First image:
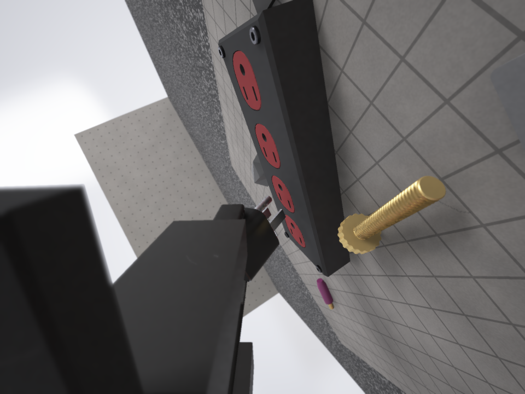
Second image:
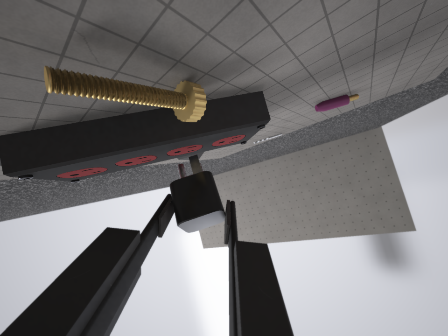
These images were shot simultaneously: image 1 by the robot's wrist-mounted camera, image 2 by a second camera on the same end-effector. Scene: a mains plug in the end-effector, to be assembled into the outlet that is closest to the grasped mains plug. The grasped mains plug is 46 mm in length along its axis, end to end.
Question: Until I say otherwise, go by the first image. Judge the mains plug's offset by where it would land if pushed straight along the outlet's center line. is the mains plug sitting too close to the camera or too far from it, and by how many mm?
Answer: too close to the camera, 4.4 mm

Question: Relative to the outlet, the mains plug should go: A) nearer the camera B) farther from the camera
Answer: B

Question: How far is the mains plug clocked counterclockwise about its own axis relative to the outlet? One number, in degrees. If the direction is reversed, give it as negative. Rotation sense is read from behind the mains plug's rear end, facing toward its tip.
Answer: +8

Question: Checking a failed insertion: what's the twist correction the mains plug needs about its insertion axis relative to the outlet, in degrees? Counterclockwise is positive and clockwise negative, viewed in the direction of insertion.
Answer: -8°

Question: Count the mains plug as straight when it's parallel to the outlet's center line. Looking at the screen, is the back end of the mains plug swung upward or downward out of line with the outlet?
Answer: downward

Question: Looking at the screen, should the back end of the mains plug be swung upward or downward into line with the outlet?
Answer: upward

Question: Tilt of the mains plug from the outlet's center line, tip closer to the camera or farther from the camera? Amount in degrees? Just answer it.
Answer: 21 deg farther

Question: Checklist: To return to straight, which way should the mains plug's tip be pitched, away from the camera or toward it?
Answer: The tip should be pitched 21° toward the camera.

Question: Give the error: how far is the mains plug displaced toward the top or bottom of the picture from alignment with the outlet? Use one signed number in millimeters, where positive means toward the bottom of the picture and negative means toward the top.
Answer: +3.1 mm

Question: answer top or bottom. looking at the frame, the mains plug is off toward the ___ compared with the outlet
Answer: bottom
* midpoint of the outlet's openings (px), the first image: (282,194)
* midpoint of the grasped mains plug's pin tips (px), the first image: (273,205)
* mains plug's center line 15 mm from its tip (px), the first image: (258,221)
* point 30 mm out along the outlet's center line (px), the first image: (243,216)
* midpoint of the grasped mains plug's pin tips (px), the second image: (188,162)
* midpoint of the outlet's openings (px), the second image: (185,150)
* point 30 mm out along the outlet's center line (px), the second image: (194,188)
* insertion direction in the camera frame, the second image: [-0.26, -0.96, 0.07]
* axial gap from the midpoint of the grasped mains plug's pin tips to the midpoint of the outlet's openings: 10.5 mm
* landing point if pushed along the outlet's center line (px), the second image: (184,149)
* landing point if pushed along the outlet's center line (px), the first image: (286,197)
